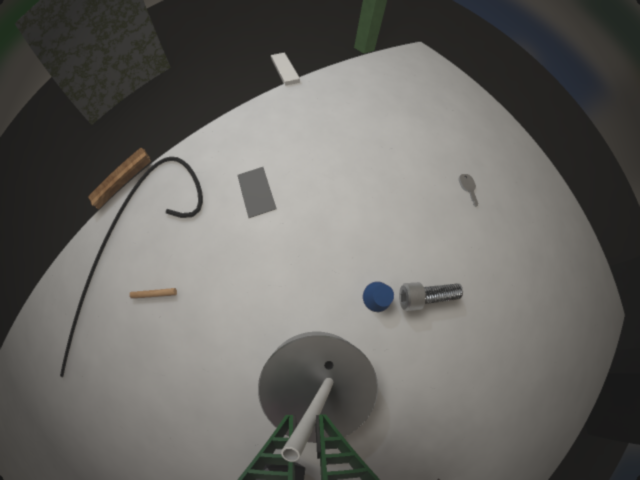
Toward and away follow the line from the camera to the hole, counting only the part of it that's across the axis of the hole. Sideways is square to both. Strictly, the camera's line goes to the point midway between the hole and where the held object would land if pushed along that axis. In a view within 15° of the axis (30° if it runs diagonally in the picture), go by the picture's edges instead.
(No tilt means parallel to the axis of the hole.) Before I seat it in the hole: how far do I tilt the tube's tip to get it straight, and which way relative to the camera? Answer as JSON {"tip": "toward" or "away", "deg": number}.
{"tip": "toward", "deg": 5}

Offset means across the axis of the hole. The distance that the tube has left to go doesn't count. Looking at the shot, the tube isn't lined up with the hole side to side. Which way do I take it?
Right

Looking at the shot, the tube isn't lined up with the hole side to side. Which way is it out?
Left

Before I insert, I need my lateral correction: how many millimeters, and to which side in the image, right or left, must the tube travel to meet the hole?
4.6 mm, right

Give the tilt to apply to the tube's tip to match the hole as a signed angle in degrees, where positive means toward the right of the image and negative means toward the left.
-12°

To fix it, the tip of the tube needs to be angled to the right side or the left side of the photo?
It needs to be angled to the left side.

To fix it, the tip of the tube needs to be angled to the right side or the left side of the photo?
It needs to be angled to the left side.

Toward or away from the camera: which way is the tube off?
Away from the camera

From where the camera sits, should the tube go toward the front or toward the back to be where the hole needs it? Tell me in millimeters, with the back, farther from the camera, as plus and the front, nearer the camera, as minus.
-11.9 mm

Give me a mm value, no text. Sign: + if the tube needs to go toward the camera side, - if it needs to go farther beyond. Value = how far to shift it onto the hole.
11.9
